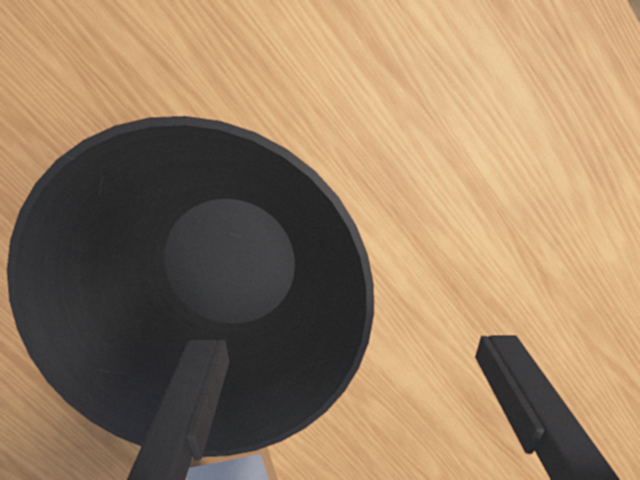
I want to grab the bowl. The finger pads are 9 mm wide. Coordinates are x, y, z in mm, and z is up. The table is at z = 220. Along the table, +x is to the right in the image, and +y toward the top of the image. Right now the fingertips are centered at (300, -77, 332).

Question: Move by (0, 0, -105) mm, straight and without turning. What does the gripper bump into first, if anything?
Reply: The bowl
